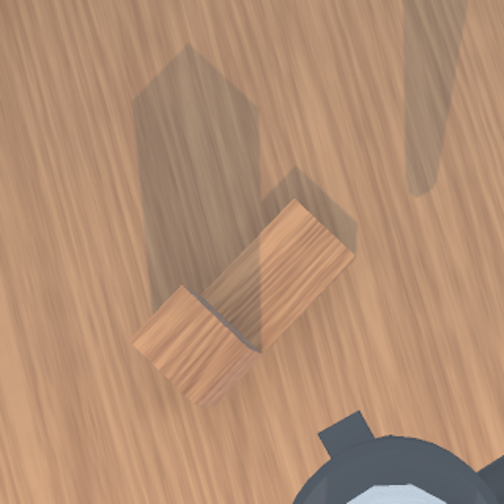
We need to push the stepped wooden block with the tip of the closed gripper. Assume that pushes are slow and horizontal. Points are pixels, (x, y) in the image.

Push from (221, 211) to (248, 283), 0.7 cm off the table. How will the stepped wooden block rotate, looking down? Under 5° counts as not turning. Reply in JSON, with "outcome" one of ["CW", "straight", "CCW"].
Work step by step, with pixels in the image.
In the image, it goes mostly down.
The center of mass is at (218, 331). Projected to the push's height, it's at (224, 333).
The push's line passes right of the center of mass.
Pushing down, right of the center of mass, turns it clockwise.
Answer: {"outcome": "CW"}
